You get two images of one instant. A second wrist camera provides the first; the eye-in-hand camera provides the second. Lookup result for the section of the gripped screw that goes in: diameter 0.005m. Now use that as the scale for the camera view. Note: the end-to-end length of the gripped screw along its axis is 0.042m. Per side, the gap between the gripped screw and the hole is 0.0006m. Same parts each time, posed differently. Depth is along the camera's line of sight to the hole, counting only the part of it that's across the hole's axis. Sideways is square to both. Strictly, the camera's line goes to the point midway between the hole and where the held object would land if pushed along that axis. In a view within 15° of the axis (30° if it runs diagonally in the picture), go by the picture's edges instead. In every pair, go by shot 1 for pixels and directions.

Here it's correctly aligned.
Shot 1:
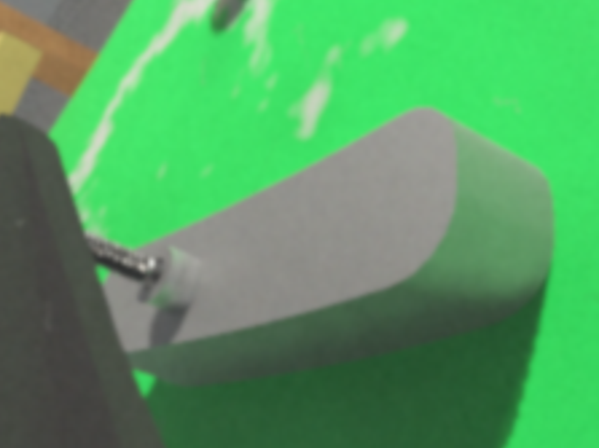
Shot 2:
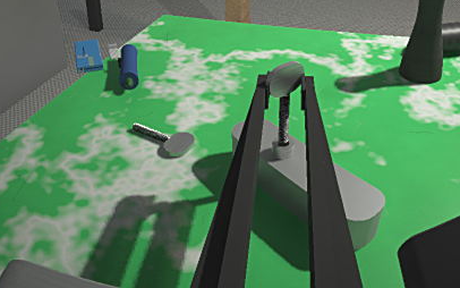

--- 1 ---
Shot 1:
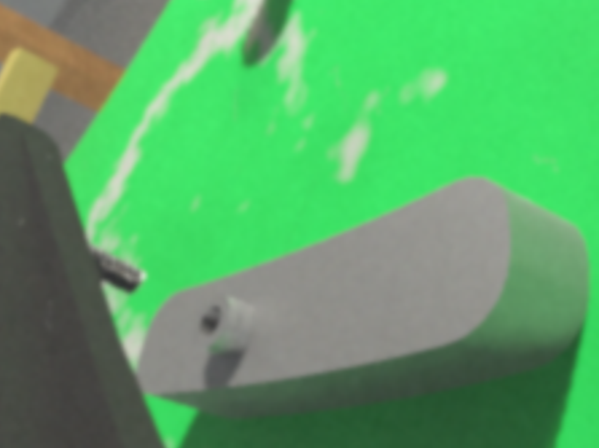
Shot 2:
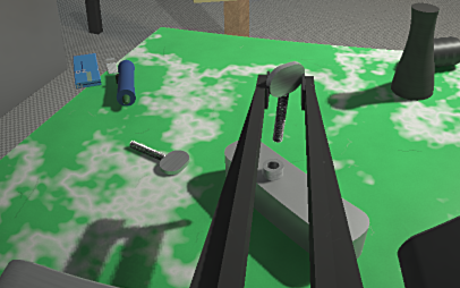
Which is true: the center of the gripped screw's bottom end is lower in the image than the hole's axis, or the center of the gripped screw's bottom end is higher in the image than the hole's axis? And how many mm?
higher, 2 mm
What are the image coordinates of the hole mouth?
[210, 321]
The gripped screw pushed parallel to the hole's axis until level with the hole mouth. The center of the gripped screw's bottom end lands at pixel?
[215, 313]
